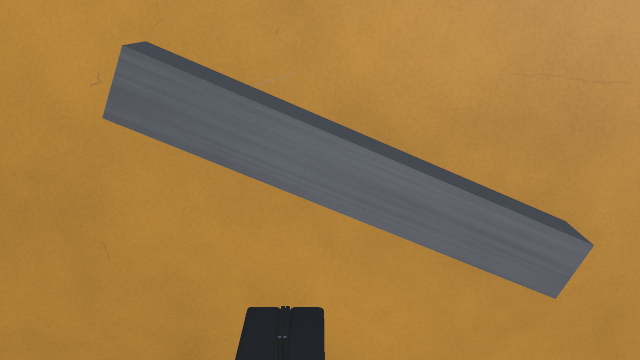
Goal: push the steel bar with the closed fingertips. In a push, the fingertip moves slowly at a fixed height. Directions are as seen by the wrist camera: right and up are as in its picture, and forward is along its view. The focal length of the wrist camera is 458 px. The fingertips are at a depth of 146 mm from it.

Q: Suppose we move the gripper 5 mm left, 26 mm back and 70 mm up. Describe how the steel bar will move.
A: It slides, and turns clockwise by about 25° (seen from above).
